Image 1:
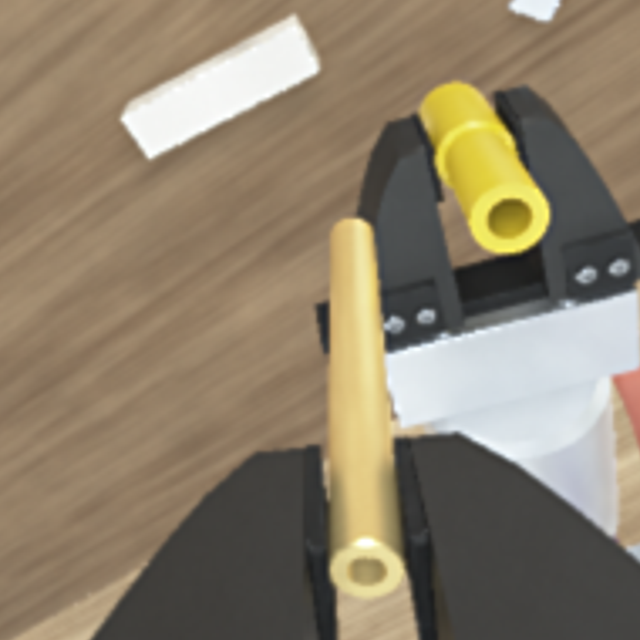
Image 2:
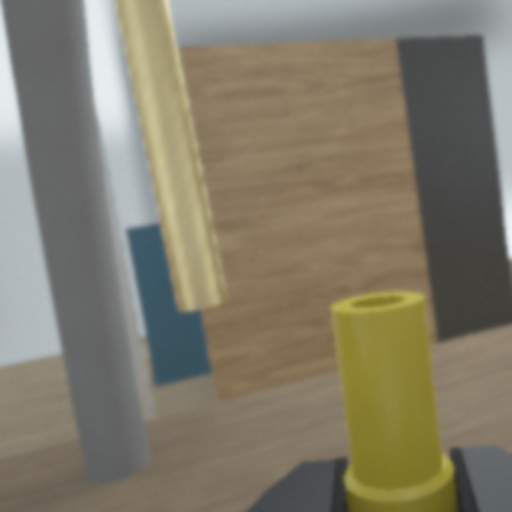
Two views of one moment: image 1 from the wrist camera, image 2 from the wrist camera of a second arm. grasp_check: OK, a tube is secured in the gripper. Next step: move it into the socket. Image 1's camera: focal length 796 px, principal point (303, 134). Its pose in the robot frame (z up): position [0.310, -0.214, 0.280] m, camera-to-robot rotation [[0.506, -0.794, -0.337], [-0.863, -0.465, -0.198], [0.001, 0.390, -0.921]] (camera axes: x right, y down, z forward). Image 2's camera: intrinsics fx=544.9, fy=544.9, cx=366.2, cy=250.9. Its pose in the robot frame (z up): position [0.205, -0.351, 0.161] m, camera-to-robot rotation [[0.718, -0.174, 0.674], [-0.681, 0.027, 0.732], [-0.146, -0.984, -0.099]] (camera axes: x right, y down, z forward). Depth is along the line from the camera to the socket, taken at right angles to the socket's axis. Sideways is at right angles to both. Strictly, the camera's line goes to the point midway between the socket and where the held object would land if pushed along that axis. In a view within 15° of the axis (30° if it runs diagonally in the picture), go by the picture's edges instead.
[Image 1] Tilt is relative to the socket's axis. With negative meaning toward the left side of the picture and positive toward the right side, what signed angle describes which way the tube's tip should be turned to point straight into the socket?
-3.0°
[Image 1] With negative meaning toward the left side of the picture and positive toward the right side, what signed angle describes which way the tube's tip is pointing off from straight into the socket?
+3.0°
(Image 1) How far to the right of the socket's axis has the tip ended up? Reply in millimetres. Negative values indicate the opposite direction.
-30
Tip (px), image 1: (352, 237)
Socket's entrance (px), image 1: (509, 218)
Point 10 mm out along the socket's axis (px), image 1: (523, 244)
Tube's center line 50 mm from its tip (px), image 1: (360, 422)
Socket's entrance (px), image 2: (377, 301)
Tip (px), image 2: (203, 304)
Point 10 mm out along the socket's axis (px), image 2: (370, 241)
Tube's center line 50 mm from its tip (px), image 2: (144, 15)
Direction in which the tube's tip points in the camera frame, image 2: [0.18, 0.98, 0.08]
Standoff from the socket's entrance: 2 mm
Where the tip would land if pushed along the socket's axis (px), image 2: (205, 316)
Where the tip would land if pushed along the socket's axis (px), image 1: (351, 232)
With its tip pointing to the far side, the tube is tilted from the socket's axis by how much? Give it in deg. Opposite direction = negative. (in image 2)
-1.2
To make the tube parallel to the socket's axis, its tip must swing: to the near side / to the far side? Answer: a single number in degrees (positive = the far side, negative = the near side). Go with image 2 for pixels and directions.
1.2
